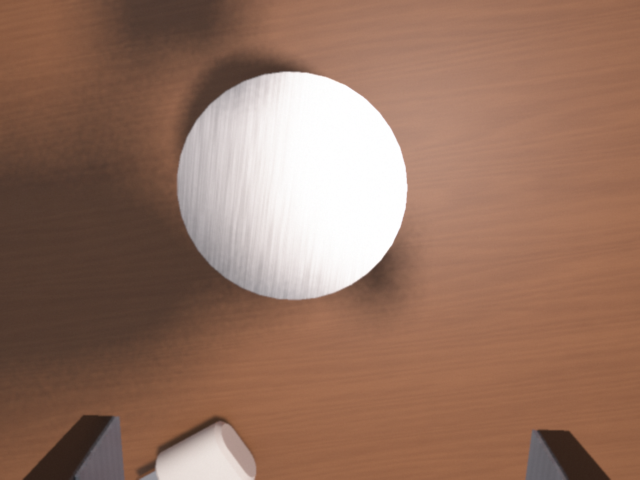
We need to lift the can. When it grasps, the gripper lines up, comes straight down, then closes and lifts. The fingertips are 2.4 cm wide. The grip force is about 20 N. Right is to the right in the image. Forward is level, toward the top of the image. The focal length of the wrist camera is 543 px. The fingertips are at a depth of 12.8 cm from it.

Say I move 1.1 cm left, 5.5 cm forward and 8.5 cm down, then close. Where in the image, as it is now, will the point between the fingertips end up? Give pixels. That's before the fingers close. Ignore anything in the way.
[296, 181]

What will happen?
It's held firmly, and lifts cleanly.
